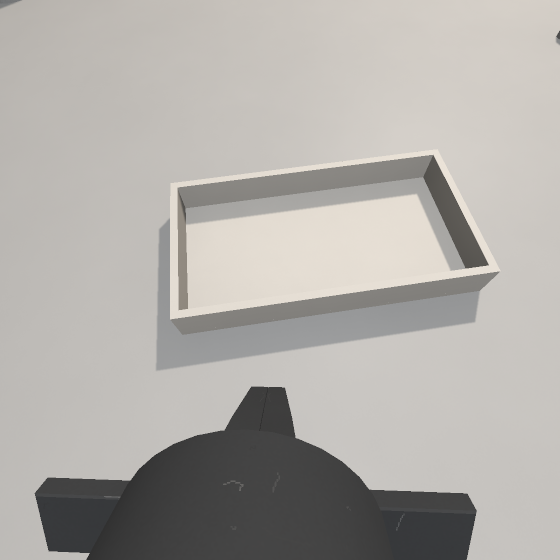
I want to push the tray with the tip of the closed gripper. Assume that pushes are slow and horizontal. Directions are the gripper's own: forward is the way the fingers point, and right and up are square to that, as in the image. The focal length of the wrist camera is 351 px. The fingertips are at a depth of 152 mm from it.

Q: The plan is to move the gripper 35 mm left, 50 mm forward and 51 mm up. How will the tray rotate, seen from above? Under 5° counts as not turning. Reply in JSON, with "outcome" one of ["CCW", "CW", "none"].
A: {"outcome": "CW"}

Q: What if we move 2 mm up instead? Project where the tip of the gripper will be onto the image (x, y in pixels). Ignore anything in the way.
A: [268, 390]
